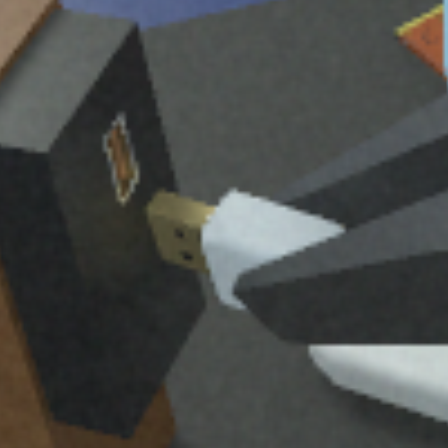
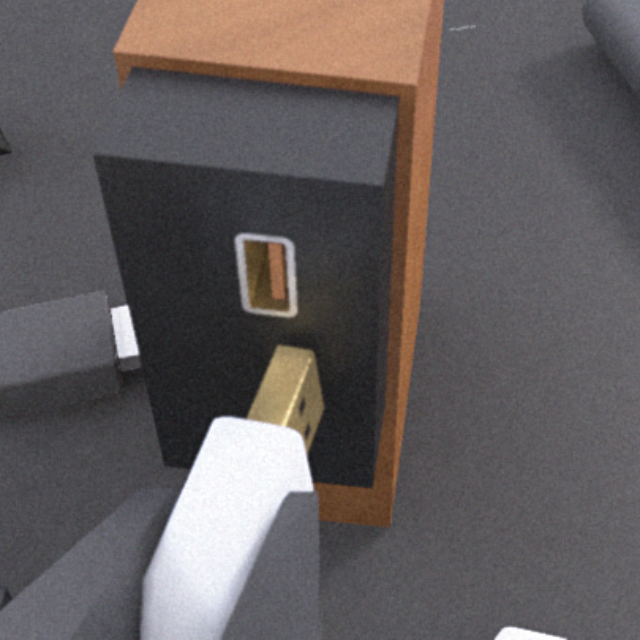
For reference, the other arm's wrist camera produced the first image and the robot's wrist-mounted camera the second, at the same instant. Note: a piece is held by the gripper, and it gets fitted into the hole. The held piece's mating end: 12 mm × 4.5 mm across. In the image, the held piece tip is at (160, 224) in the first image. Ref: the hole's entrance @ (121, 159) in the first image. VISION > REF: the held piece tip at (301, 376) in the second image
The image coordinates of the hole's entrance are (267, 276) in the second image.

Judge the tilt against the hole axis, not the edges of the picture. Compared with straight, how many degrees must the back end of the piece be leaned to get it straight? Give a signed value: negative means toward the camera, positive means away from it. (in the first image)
+5°
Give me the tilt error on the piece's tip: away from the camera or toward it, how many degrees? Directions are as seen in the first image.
Away from the camera, 5°
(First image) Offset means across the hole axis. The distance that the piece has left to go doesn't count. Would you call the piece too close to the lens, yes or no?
No
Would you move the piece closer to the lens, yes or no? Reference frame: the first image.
Yes
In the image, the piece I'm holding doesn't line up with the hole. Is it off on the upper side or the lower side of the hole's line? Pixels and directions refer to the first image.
lower
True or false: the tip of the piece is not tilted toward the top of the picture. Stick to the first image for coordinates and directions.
False
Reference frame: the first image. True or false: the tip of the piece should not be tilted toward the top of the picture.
True
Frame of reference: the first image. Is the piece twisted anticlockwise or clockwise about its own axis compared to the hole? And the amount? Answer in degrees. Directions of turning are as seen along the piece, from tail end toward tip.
5 degrees anticlockwise
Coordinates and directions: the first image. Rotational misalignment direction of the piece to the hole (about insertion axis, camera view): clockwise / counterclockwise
counterclockwise
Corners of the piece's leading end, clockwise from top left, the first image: (159, 188), (176, 238), (161, 259), (143, 209)
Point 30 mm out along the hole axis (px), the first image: (306, 194)
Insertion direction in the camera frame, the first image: [-0.90, -0.14, 0.40]
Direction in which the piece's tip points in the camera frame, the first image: [-0.84, -0.23, 0.49]
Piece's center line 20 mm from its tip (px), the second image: (243, 525)
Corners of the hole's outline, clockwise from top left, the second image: (242, 238), (286, 243), (290, 312), (249, 308)
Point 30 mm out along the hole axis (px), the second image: (201, 526)
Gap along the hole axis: 1 mm
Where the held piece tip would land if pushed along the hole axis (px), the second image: (303, 366)
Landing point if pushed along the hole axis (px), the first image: (152, 222)
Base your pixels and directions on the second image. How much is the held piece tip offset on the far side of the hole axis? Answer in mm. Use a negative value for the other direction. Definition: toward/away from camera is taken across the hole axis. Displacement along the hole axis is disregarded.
16
